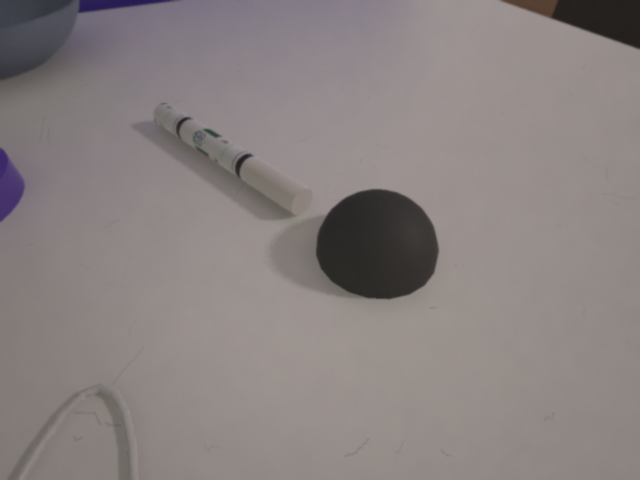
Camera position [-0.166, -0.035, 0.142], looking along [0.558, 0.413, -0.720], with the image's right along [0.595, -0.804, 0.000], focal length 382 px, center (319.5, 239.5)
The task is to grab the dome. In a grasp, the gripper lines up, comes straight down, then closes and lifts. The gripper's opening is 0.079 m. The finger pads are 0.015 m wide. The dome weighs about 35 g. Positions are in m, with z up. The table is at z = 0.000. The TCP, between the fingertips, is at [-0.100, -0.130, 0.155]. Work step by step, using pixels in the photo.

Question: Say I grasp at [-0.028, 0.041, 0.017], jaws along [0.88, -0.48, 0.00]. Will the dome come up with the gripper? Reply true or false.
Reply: Open fingertips: [290, 212] and [423, 172]
Their height above the table: 0.017 m
Way in: clear.
The fingers overlap it by 0.007 m from their tips.
They only catch its edge, so the first finger pushes it aside.
Answer: false
